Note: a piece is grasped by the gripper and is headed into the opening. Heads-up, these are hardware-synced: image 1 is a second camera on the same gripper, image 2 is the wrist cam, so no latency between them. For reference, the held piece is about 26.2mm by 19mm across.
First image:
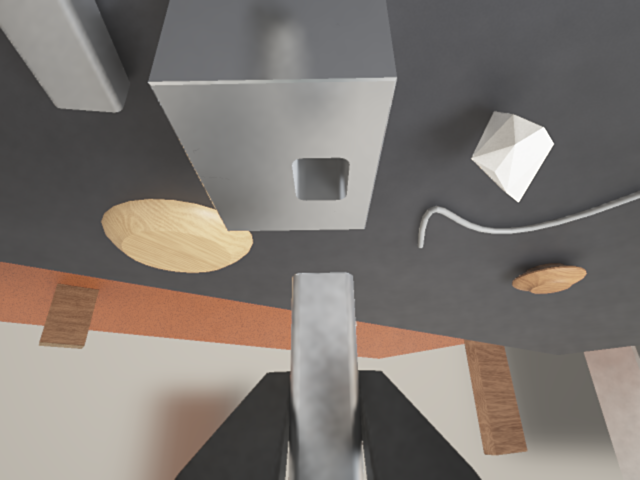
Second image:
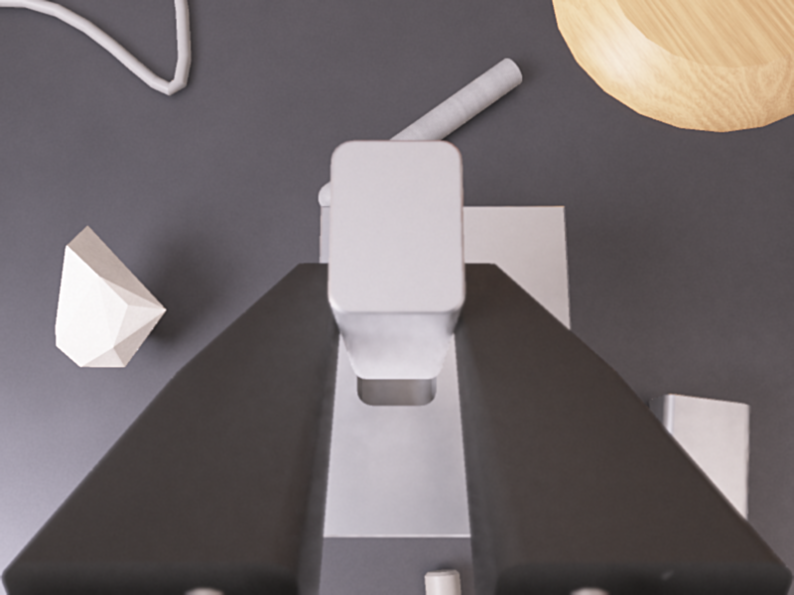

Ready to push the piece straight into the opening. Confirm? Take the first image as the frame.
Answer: Yes. It's lined up and straight, so guide it straight in.
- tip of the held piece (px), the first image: (322, 286)
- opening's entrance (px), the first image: (321, 181)
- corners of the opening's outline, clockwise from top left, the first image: (291, 158), (350, 157), (346, 200), (296, 200)
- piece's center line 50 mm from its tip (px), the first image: (325, 457)
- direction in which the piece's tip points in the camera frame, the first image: [-0.02, -0.91, 0.42]
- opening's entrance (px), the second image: (396, 352)
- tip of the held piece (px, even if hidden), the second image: (397, 318)
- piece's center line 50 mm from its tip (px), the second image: (396, 247)
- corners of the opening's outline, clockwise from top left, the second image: (357, 301), (435, 301), (436, 405), (356, 405)
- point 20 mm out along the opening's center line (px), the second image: (396, 338)
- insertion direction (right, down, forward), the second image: [0.00, 0.24, 0.97]
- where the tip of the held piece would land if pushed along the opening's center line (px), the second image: (397, 353)
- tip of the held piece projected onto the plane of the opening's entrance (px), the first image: (320, 180)

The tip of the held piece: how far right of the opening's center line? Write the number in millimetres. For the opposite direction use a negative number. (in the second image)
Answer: 0
